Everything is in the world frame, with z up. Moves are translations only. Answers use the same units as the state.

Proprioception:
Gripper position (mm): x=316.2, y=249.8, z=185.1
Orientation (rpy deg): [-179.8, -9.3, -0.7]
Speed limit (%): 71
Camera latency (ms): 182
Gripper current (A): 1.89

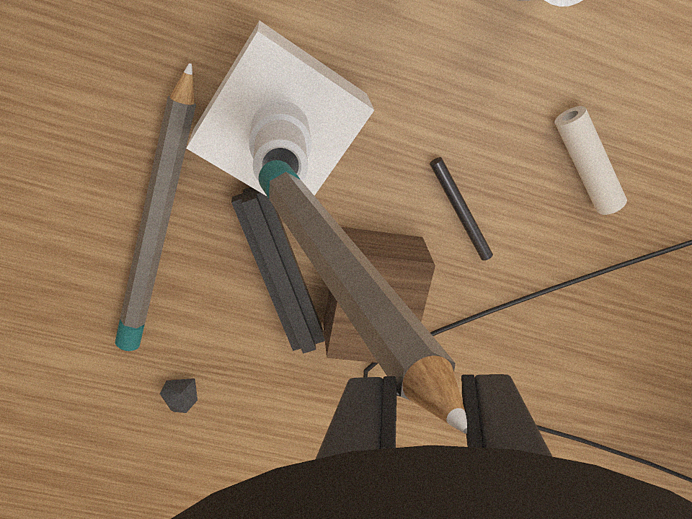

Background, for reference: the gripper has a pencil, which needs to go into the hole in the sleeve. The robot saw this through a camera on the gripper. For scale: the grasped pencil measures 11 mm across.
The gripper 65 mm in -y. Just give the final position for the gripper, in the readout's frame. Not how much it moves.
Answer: x=316.2, y=184.8, z=185.1
